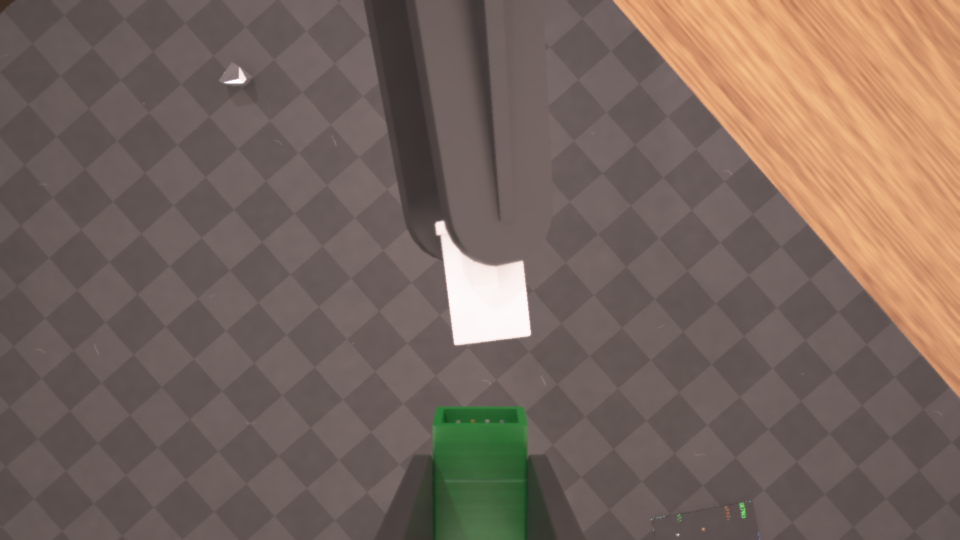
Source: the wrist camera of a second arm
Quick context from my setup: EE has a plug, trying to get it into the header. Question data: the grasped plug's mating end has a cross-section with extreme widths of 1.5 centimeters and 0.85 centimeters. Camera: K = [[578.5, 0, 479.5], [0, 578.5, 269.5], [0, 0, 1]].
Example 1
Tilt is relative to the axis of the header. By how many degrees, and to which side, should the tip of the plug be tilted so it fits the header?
7° to the left
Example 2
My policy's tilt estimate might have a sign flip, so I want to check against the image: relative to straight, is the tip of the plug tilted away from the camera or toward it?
The tip is tilted away from the camera.
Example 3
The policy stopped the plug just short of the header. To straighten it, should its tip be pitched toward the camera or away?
Its tip should be pitched toward the camera.
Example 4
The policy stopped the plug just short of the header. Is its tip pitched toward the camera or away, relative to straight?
Its tip is pitched away from the camera.
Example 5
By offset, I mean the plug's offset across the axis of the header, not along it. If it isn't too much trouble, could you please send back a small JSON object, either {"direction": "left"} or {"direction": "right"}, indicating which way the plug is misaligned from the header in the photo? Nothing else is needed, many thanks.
{"direction": "right"}
